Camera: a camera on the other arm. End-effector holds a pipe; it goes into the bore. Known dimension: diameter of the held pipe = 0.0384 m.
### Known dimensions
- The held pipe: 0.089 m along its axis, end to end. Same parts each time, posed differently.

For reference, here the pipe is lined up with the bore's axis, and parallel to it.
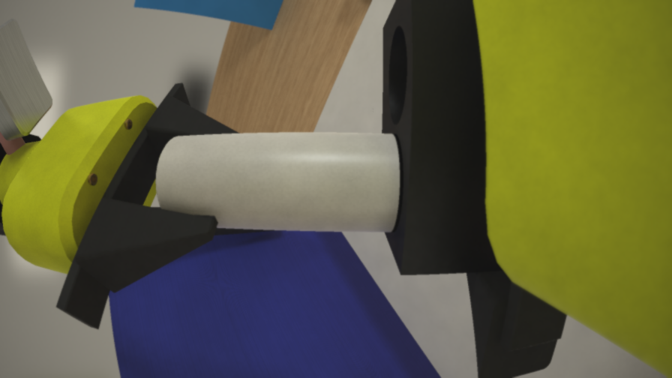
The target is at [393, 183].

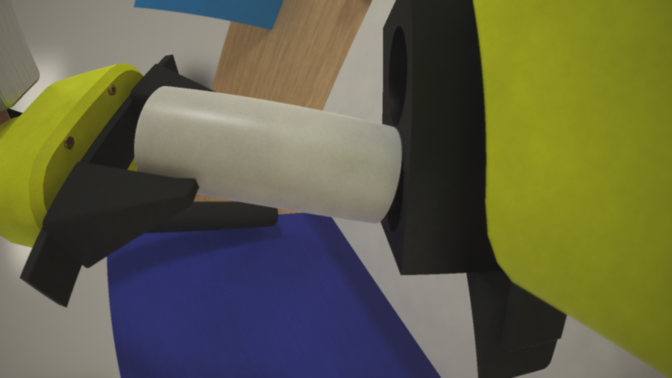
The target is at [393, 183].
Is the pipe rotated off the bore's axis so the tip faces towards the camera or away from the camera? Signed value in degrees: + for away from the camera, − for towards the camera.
11

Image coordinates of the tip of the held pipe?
[381, 174]

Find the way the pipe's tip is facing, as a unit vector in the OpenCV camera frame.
[0.97, 0.17, 0.18]

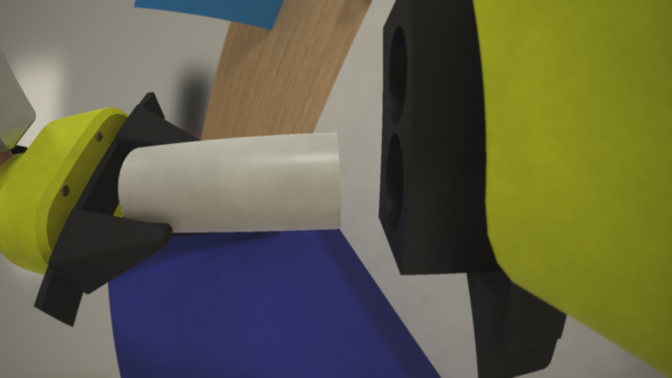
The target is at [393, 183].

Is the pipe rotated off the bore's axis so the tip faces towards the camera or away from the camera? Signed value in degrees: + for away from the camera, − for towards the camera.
2

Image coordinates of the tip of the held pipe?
[338, 180]

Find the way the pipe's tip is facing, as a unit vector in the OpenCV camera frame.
[1.00, -0.04, 0.02]

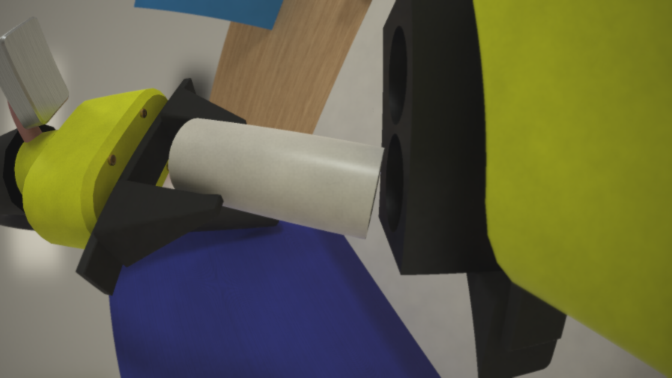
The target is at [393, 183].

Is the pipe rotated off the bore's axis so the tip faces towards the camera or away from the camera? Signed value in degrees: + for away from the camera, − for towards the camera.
-8

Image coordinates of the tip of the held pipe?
[375, 193]

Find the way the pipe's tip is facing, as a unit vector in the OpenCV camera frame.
[0.97, 0.20, -0.14]

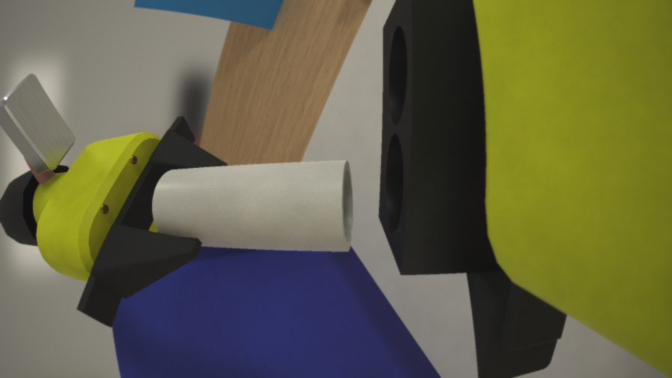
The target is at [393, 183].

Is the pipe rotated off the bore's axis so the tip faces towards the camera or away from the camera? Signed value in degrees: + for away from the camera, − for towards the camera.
-8

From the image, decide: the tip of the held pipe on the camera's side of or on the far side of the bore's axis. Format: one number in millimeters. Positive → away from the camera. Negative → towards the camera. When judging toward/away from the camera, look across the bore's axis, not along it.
10.0

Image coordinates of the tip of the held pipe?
[348, 206]

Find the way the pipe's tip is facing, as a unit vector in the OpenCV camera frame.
[0.99, -0.01, -0.16]

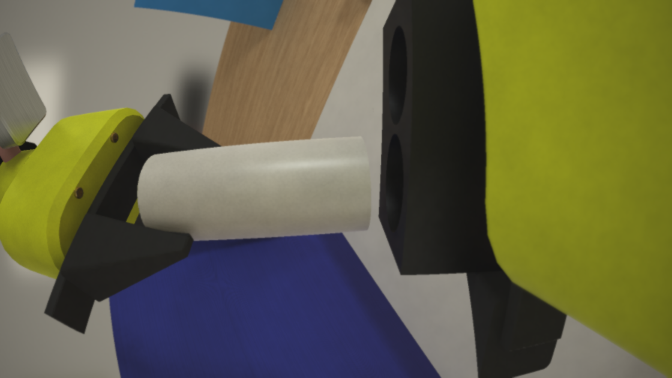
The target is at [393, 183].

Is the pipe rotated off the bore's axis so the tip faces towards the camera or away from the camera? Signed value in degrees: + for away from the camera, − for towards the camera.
4

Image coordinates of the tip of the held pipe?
[362, 183]

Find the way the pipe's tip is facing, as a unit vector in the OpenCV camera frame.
[1.00, -0.07, 0.05]

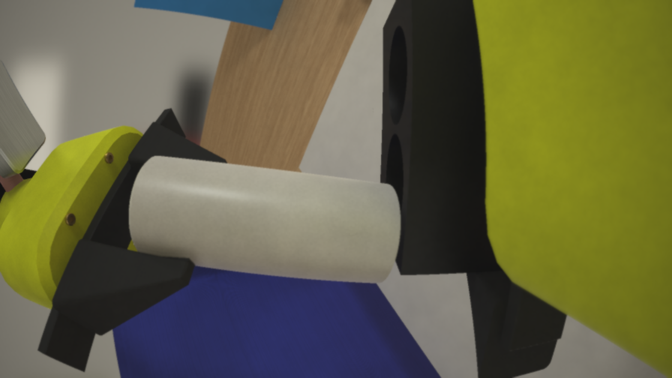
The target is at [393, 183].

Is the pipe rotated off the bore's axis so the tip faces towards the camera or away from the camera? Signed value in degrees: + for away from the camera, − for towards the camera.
11

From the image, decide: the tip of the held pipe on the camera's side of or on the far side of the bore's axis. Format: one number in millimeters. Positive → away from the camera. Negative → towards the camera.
-1.6

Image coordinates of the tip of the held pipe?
[380, 233]

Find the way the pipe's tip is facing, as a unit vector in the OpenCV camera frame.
[0.98, 0.12, 0.17]

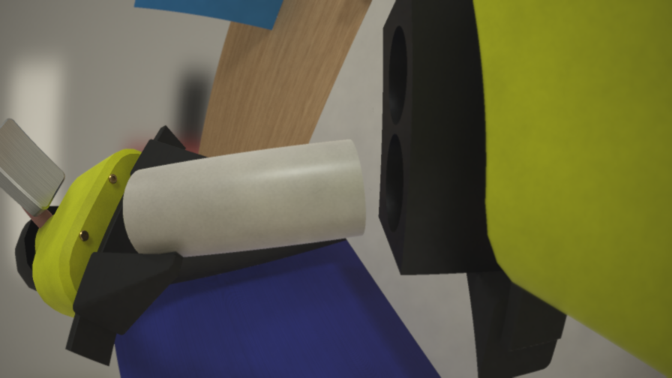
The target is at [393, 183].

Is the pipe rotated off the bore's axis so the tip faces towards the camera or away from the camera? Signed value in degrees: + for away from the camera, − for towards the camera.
7

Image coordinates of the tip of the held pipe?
[354, 187]

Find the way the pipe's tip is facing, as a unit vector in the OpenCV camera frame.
[0.99, -0.13, 0.09]
